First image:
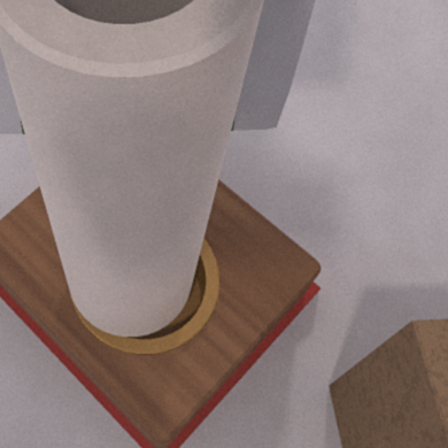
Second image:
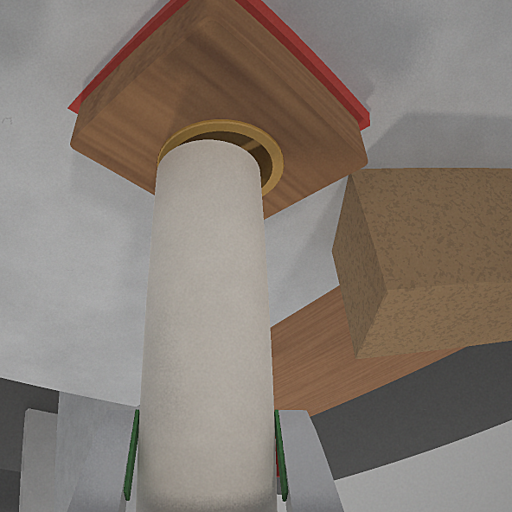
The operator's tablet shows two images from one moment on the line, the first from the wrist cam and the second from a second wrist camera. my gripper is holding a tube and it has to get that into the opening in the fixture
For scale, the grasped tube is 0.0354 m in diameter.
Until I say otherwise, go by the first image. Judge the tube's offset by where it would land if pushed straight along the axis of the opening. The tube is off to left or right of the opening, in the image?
Left
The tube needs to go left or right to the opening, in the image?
Right
